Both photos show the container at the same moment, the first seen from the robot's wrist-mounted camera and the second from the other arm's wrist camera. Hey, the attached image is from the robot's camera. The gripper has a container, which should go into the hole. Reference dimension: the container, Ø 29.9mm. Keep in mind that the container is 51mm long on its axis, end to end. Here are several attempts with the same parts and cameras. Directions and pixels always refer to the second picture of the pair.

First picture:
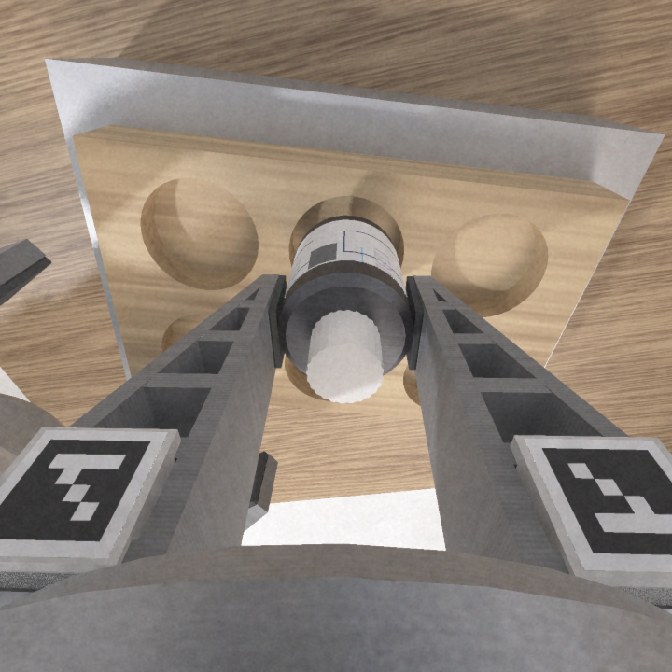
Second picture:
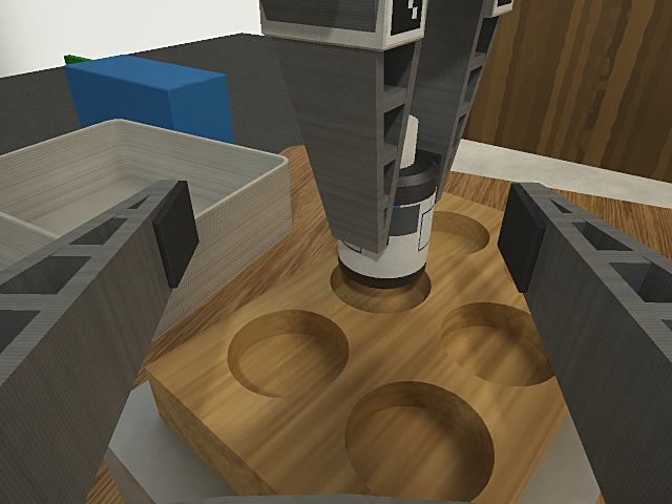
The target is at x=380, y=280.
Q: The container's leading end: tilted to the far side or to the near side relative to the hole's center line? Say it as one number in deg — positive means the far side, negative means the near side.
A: 0
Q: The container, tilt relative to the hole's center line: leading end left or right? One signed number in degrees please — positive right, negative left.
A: 0
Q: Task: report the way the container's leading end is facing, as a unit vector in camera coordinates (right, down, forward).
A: [-0.01, 0.83, 0.55]

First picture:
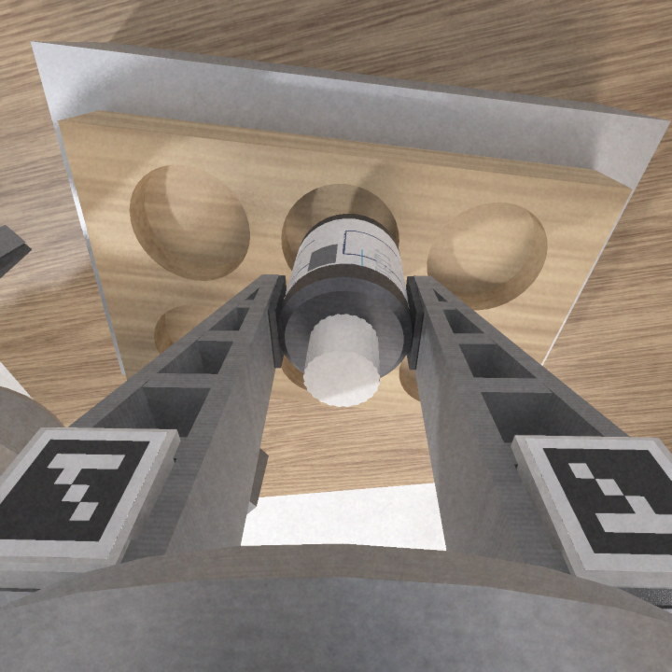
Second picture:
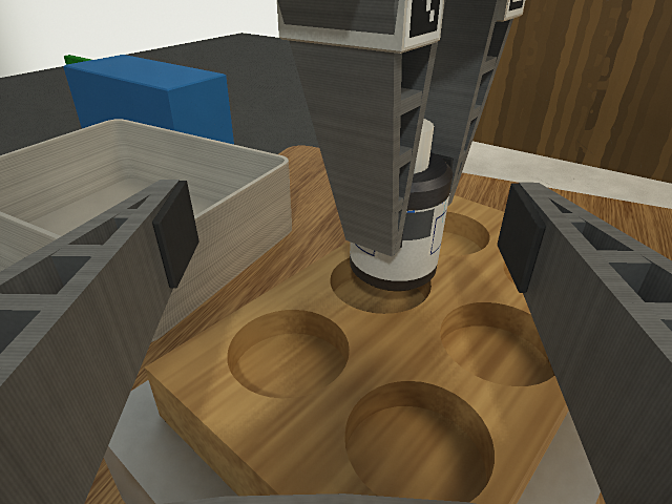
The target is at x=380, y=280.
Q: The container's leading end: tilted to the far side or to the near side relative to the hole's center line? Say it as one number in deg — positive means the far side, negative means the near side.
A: 2
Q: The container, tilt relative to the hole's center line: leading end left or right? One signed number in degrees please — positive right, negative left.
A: -1
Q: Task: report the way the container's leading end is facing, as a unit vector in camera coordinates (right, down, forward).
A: [-0.02, 0.82, 0.58]

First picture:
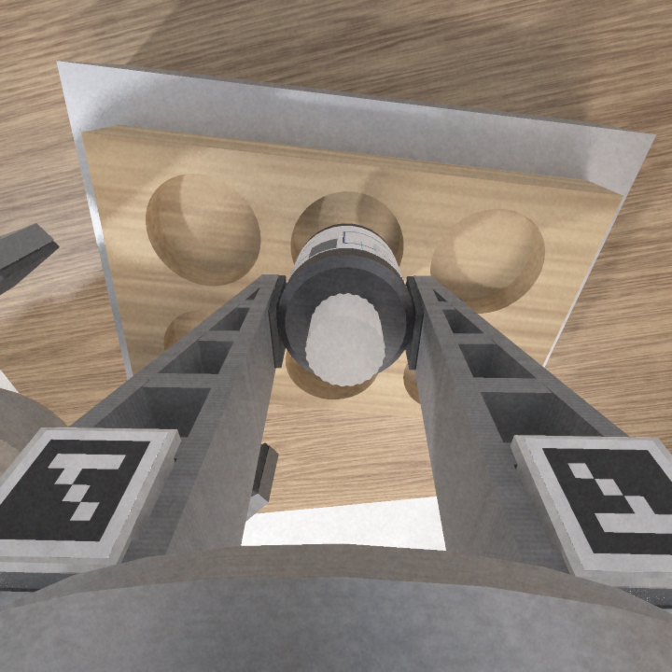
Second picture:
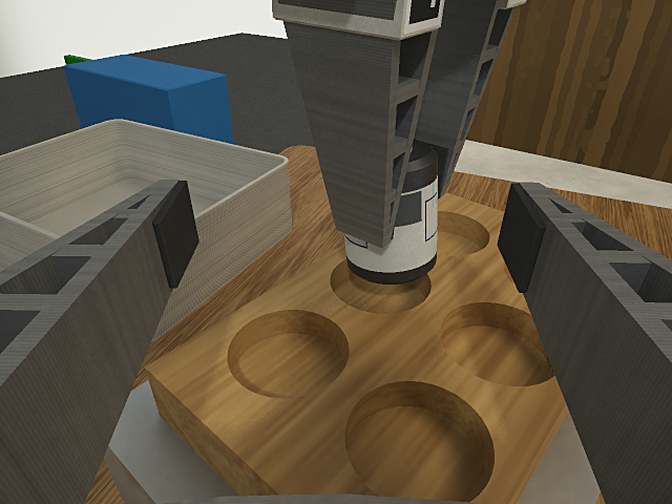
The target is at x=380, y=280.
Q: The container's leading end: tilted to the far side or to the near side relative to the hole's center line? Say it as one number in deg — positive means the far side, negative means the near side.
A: -3
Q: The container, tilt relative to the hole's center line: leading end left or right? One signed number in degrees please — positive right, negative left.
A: 6
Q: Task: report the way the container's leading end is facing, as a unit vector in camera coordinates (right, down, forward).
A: [0.09, 0.87, 0.49]

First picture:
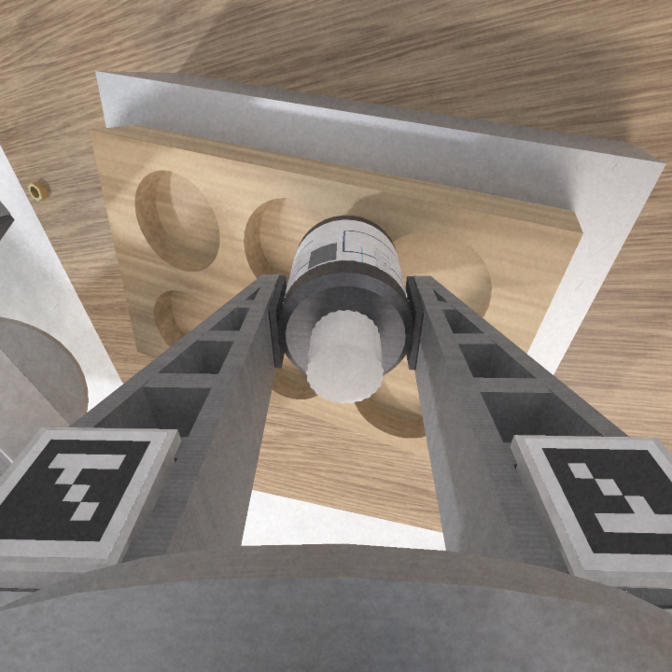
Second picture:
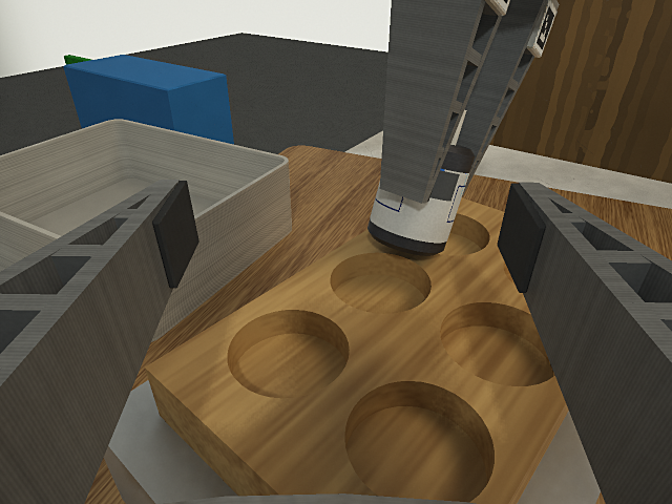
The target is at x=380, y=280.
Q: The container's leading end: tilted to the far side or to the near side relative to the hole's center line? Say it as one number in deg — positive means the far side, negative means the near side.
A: -17
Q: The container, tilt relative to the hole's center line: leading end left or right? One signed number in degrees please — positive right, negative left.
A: -11
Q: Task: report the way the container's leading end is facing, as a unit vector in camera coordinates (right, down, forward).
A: [-0.24, 0.92, 0.31]

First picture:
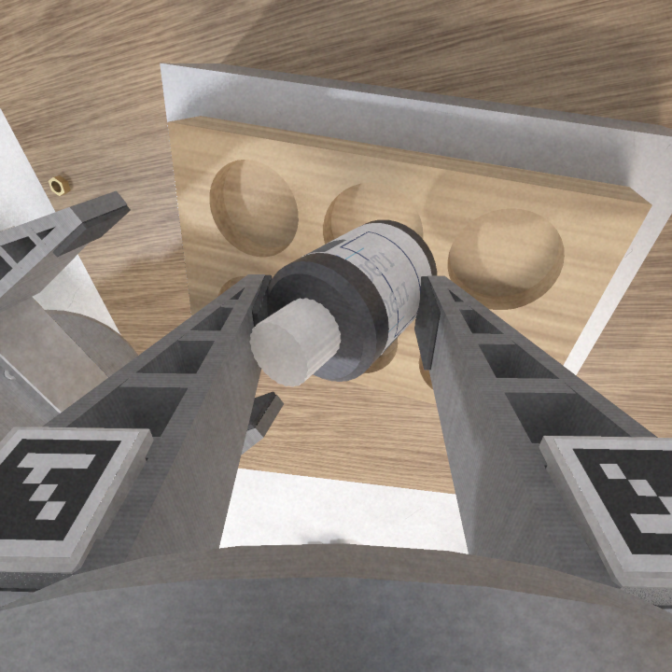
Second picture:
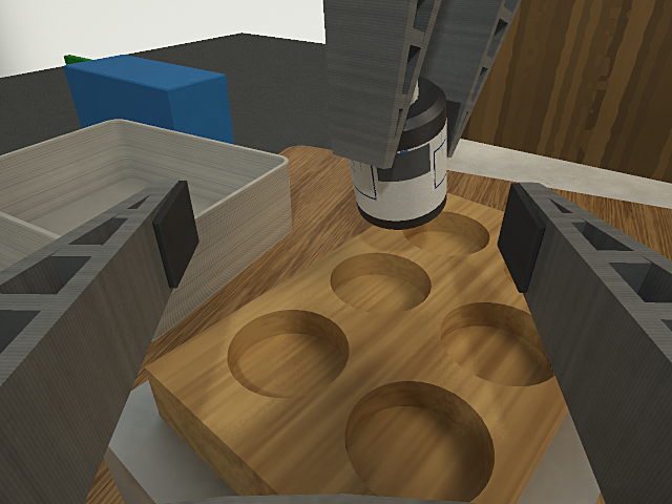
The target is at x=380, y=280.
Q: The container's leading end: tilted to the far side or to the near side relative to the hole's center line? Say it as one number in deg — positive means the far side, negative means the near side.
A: 14
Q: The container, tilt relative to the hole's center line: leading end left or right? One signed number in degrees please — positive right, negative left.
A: 8
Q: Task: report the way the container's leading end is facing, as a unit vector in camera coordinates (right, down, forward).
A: [0.17, 0.68, 0.71]

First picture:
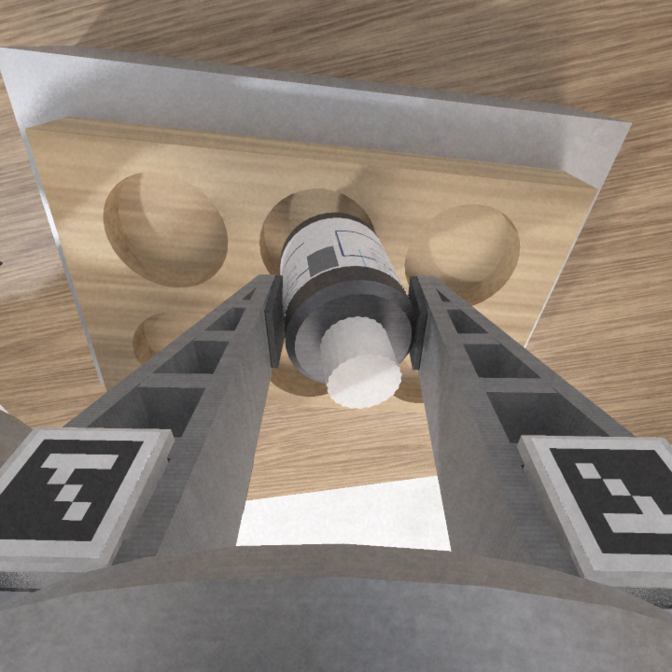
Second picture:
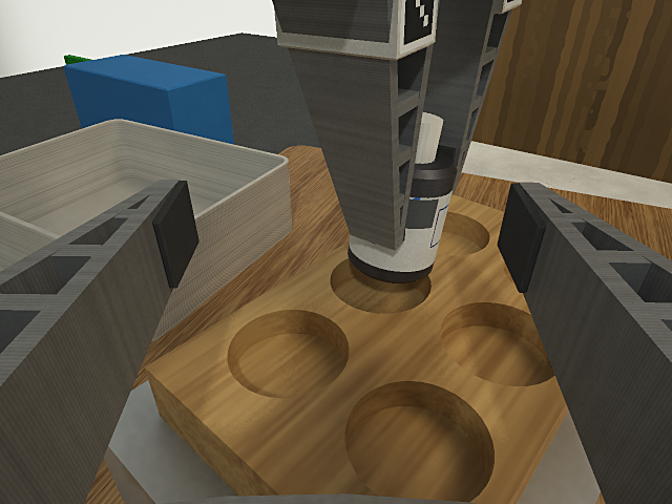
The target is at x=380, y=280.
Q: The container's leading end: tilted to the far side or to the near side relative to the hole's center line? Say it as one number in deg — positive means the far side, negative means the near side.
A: -5
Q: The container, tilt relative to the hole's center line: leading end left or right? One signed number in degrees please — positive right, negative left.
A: -6
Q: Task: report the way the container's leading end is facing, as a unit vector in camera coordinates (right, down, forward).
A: [-0.12, 0.86, 0.49]
